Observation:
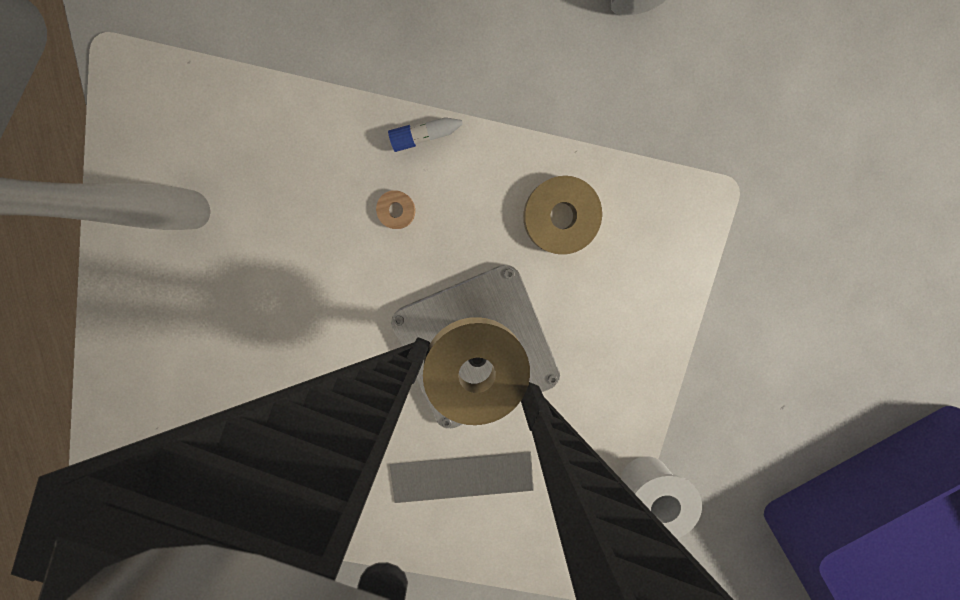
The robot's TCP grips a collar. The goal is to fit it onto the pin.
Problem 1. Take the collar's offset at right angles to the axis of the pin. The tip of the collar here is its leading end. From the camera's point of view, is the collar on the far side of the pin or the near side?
The near side
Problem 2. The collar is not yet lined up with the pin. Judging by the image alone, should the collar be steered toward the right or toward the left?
Toward the right
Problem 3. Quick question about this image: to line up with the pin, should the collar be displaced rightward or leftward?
It should be displaced rightward.
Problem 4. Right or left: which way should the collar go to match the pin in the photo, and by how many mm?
Right, 1 mm
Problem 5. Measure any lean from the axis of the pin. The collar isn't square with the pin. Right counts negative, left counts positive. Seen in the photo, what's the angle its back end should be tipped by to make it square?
5°
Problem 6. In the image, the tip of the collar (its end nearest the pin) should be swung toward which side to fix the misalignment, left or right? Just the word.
right
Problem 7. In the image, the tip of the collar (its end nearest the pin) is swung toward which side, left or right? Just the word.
left
